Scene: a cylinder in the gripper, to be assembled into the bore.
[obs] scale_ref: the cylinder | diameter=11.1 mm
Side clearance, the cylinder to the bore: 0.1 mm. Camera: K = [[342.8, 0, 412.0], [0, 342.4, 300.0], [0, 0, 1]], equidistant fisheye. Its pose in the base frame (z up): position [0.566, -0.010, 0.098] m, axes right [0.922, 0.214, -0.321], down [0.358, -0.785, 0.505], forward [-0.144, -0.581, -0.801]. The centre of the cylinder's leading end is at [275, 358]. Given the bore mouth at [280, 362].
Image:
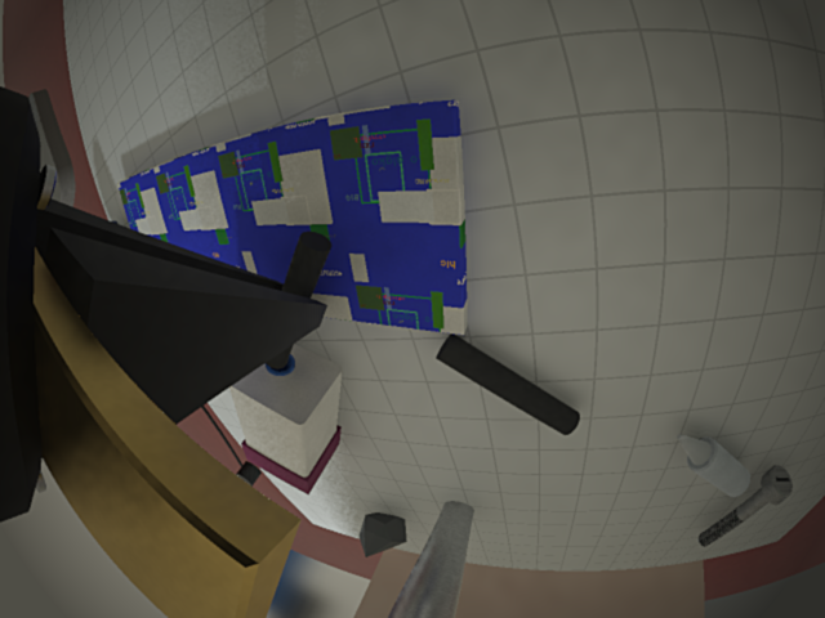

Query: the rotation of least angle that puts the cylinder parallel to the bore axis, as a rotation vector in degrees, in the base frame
[5, 0, 14]
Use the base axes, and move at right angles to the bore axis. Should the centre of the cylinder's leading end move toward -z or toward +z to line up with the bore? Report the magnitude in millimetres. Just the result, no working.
2.9 mm -z
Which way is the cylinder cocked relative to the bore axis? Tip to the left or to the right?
left
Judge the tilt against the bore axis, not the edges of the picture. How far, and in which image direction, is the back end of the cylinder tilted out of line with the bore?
14° to the right
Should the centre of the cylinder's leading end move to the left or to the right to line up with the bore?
right
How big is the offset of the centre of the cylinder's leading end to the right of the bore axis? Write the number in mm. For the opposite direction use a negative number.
-2.0
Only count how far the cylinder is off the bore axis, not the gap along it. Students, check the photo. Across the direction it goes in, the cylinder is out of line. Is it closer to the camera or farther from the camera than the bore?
Closer
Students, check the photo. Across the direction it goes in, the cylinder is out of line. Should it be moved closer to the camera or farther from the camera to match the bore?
Farther
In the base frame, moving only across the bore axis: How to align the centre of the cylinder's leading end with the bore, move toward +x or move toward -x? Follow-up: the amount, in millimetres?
0.1 mm +x
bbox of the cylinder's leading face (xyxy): [263, 348, 287, 368]
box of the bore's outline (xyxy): [267, 352, 292, 371]
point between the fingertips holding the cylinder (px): [300, 303]
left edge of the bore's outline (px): [267, 362]
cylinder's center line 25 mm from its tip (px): [287, 319]
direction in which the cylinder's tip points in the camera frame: [-0.46, 0.72, 0.53]
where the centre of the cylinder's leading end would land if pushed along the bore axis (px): [276, 366]
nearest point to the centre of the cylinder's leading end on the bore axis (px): [279, 354]
